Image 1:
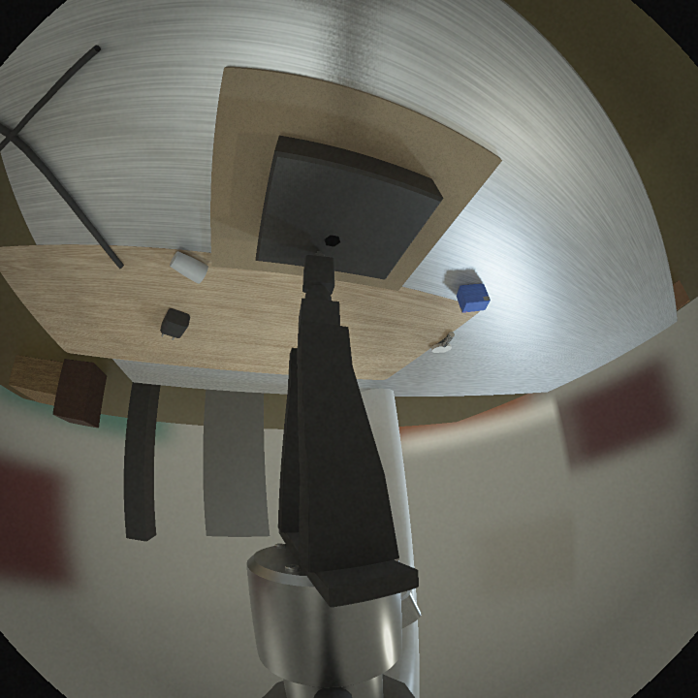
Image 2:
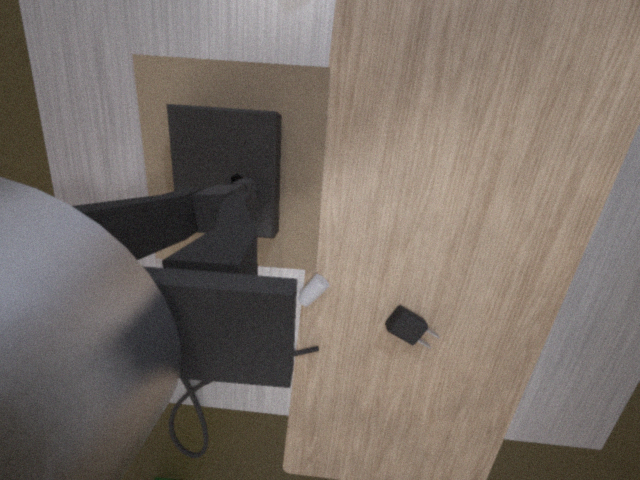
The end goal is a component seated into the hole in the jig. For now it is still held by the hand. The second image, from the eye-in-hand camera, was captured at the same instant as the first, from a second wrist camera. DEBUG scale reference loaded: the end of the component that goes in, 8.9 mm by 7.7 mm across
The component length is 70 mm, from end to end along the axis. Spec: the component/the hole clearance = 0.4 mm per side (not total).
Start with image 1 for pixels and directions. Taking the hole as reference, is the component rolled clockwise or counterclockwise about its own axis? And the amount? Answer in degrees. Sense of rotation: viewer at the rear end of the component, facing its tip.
counterclockwise, 6 degrees

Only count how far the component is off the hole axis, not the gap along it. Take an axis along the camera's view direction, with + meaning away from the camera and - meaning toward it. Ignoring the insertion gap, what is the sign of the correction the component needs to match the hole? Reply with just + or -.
-

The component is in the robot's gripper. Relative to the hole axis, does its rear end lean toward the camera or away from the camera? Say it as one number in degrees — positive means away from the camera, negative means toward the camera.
-1

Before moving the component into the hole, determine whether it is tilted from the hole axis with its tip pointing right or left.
right

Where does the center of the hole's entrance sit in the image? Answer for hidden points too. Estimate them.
(332, 241)

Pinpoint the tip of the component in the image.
(319, 252)

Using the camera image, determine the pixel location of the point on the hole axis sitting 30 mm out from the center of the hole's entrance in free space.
(335, 280)

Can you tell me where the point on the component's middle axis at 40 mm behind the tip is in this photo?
(318, 308)

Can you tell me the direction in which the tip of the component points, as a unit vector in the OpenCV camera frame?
[-0.05, -0.89, 0.45]

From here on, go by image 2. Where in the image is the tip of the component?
(251, 188)

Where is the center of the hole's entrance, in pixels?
(237, 180)

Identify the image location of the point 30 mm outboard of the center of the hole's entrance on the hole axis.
(221, 185)

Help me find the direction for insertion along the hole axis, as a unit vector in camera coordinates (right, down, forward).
[0.04, -0.30, 0.95]

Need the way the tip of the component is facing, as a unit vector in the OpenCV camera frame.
[0.04, -0.34, 0.94]

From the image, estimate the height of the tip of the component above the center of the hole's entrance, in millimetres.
0.7 mm

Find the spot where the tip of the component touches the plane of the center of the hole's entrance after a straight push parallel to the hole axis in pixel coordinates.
(251, 188)

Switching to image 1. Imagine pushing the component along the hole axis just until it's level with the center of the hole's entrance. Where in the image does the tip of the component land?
(319, 252)

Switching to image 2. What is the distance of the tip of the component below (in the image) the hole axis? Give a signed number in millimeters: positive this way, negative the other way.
8.7
